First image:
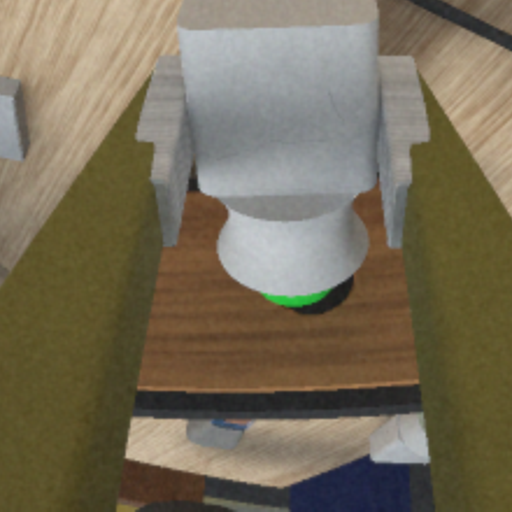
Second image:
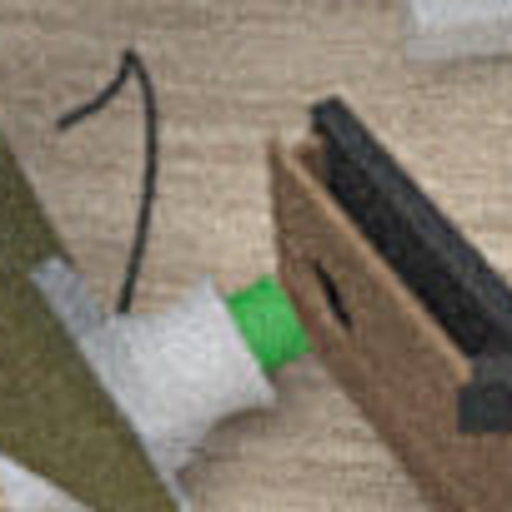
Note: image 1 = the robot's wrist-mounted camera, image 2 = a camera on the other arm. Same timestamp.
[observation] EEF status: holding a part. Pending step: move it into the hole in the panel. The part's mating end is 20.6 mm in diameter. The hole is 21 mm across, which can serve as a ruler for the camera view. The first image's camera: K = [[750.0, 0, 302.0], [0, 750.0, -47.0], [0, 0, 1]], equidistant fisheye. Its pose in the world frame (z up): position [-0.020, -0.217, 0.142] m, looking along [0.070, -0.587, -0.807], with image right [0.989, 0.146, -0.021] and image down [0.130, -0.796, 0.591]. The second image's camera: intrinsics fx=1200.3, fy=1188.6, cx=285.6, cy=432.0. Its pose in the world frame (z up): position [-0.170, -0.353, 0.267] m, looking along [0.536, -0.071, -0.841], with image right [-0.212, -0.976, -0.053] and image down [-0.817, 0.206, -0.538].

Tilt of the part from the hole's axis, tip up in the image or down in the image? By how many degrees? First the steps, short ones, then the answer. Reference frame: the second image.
Tip at (291, 311)
50 mm back along its center line: (101, 415)
If it were straight, that would be at (94, 406)
The difference has a component of 11.0 px down in the image
At about 4.43 px/mm, that's 11.0 / 4.43 = 2.5 mm
Its rear end leans asin(2.5 / 50) = 3° that way, so its tip points up in the image
Answer: Up, 3°

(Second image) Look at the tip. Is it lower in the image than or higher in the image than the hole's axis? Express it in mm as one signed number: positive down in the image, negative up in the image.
-1.1

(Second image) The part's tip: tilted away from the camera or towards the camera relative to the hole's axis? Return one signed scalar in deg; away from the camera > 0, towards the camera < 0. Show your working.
If it were straight, the part would be seen about 74° from end-on
It's seen about 89° from end-on
Its rear end leans 89 - 74 = 15° away from the camera, so its tip points towards the camera
Answer: -15

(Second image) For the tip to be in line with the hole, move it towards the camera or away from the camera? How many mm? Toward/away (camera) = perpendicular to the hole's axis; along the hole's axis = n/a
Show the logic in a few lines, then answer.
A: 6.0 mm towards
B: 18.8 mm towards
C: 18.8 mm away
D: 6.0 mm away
The second image: tip at (291, 311), hole at (327, 299)
The first image: tip at (295, 276), hole at (312, 277)
Let g be the gap along the axis, d the offset away from the second image's camera, and s the offset downward in the second image
s ≈ -1.1 mm
In the second image it looks 8.5 mm out along the axis: 0.95 g + 0.31 d = 8.5
In the first image it looks -4.0 mm across the axis (right is positive): 0.78 d - 0.63 s = -4.0
Solving: g = 10.9 mm, d = -6.0 mm
Answer: D

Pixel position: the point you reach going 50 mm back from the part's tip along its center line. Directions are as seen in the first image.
(284, 110)

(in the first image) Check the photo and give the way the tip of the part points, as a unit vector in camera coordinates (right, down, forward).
[0.04, 0.93, 0.38]

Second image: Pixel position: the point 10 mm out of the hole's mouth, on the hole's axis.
(290, 317)

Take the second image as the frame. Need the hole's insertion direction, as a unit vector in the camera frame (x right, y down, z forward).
[0.87, -0.44, 0.23]

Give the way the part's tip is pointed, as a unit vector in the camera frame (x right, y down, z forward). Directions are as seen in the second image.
[0.88, -0.48, -0.04]

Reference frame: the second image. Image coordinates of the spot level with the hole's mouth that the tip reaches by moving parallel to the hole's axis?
(332, 292)

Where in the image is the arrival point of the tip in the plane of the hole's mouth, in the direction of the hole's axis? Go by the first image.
(302, 296)
